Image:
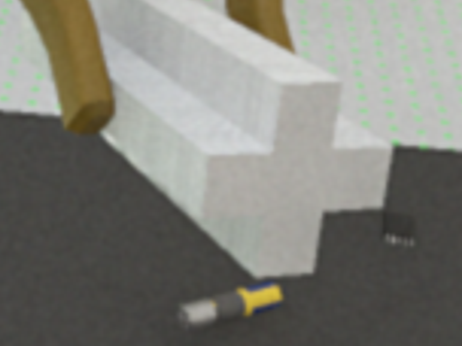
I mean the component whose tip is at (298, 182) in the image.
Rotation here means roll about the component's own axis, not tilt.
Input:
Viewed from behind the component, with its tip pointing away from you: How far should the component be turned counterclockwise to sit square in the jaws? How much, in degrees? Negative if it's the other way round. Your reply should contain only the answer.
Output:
-1.4
